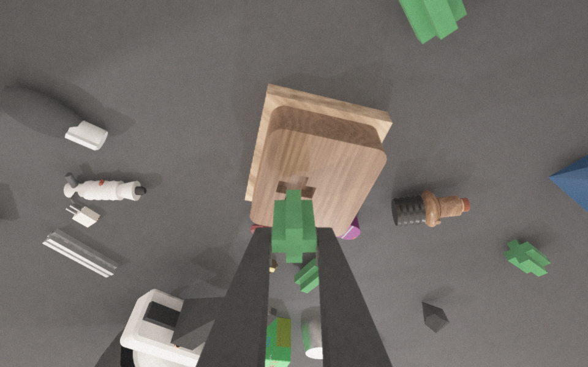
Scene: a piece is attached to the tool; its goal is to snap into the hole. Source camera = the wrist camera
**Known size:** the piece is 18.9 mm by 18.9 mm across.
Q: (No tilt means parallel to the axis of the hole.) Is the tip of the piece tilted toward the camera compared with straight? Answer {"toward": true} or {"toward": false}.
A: {"toward": false}
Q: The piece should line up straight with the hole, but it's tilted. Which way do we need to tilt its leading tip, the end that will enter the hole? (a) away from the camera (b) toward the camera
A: b
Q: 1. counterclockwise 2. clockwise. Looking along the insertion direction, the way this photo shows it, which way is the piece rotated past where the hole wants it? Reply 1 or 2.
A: 1
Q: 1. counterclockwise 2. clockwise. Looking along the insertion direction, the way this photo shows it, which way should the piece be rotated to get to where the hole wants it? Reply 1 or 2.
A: 2
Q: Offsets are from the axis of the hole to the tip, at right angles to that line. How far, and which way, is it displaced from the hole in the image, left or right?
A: 1.3 mm left
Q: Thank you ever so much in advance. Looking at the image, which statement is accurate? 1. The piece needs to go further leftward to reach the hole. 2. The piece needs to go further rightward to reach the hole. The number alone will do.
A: 2
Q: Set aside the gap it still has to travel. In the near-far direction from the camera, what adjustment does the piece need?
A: Move it nearer the camera.
